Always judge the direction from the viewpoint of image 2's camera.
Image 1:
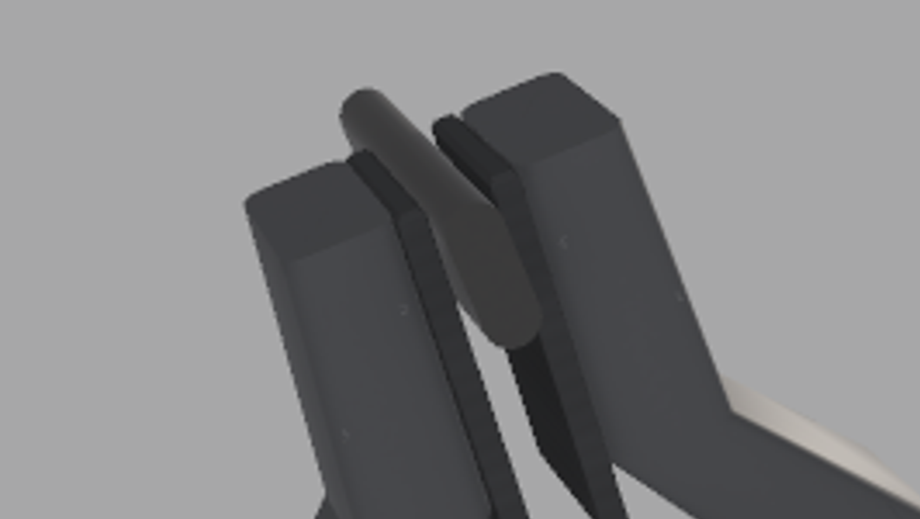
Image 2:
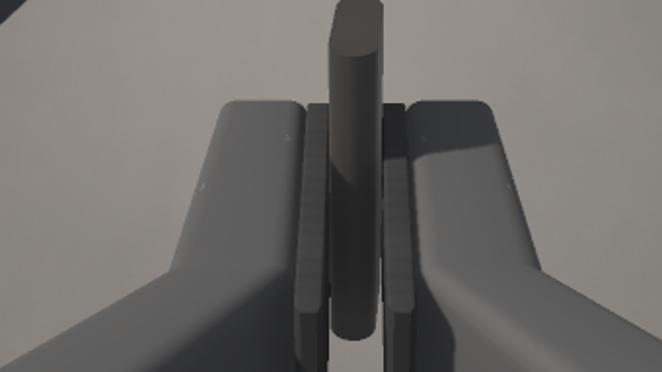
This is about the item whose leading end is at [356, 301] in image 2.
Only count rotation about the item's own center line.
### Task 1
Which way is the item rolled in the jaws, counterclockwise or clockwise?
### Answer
Clockwise
